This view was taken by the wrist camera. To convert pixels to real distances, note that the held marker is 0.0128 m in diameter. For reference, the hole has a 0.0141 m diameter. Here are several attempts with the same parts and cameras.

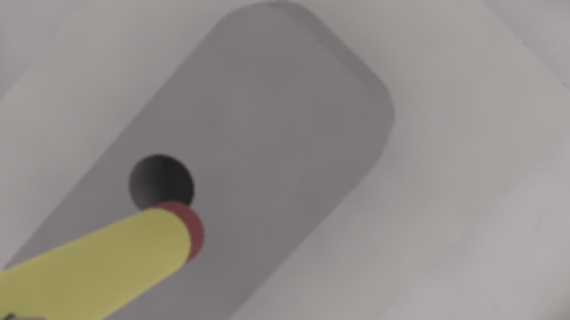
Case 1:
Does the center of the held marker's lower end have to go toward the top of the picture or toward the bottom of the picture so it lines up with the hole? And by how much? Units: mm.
Up, 7 mm
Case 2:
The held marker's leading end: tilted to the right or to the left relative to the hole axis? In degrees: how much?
Right, 1°
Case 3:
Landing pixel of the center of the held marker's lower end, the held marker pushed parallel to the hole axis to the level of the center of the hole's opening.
(189, 218)
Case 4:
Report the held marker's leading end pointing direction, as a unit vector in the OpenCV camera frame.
[0.05, -0.23, 0.97]

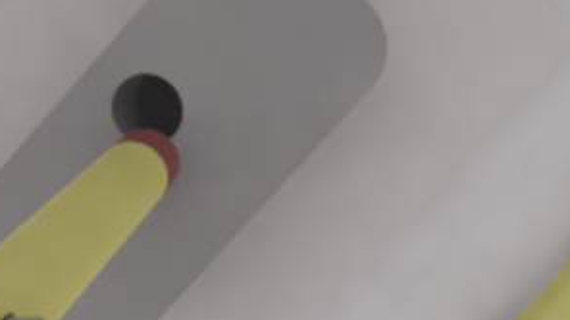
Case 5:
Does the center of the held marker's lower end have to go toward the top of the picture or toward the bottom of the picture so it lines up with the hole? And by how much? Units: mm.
Up, 10 mm
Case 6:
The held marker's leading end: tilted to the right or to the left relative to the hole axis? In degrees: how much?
Right, 5°
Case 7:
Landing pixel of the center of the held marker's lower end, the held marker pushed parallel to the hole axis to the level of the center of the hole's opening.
(150, 158)
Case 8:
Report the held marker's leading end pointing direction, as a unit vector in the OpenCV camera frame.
[0.00, -0.38, 0.93]

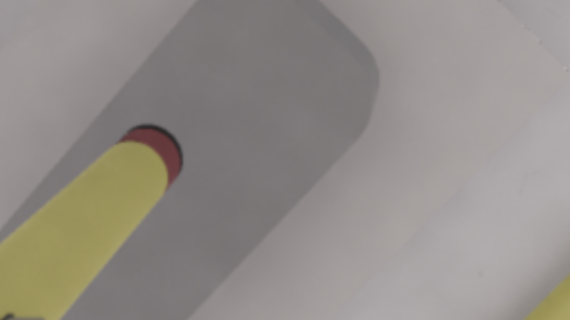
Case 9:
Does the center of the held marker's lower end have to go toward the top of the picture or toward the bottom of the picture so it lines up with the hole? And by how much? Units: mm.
Down, 3 mm
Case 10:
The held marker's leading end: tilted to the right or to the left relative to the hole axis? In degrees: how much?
0°
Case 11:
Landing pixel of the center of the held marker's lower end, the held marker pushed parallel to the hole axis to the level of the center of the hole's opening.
(167, 142)
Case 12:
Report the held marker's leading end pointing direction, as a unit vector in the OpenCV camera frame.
[0.00, -0.38, 0.93]
